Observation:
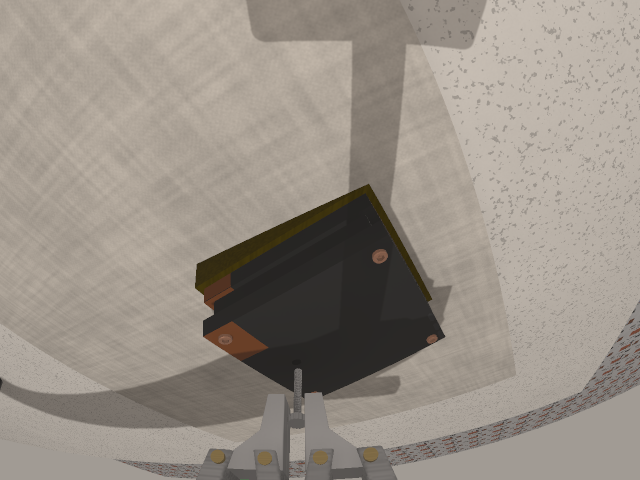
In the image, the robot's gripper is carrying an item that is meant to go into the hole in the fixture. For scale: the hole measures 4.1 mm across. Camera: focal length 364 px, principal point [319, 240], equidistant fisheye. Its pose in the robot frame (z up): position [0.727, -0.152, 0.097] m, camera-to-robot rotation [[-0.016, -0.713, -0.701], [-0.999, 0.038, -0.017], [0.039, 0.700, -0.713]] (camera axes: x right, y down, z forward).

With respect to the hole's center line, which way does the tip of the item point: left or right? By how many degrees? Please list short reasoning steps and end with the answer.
Tip at [298, 370]
20 mm back along its center line: [297, 412]
If it were straight, that would be at [307, 416]
The difference has a component of 8.8 px left
At about 2.79 px/mm, that's 8.8 / 2.79 = 3.2 mm
Its rear end leans asin(3.2 / 20) = 9° that way, so its tip points right
Final answer: right, 9°

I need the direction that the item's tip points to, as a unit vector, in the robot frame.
[-0.26, -0.01, -0.97]

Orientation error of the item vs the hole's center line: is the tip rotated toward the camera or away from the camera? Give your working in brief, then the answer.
If it were straight, the item would be seen about 60° from end-on
It's seen about 50° from end-on
Its rear end leans 60 - 50 = 10° toward the camera, so its tip points away from the camera
Final answer: away

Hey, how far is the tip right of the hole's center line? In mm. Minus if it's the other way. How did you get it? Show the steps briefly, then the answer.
Tip at [298, 370], hole at [296, 362]
Gap along the axis ≈ 2.6 mm
Pushed straight in, it lands at [297, 365]
Its miss has a component of 0.0 px right
Scale that way ≈ 2.54 px/mm
Offset = 0.0 / 2.54 = 0.0 mm
Final answer: 0.0

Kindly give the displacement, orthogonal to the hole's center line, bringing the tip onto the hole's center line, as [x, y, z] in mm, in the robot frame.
[2.3, 0.1, -0.2]

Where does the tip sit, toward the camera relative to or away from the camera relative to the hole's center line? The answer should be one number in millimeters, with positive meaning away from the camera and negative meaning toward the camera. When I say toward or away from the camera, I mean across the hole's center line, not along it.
+2.3

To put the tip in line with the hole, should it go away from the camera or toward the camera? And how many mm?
toward, 2.3 mm

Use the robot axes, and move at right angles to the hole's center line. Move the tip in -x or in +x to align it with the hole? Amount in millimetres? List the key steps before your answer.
Move right ≈ 0.0 mm, along [0.02, -0.99, -0.16]
Move away from the camera ≈ -2.3 mm, along [-1.00, -0.03, 0.08]
x: 0.0 × 0.02 + -2.3 × -1.0 = 2.3 mm
Final answer: +x, 2.3 mm

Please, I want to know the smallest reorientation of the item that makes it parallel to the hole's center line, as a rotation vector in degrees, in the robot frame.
[9, -10, -2]

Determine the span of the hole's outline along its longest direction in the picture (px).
10 px

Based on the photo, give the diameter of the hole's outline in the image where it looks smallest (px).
5 px

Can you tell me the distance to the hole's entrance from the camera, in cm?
14.5 cm
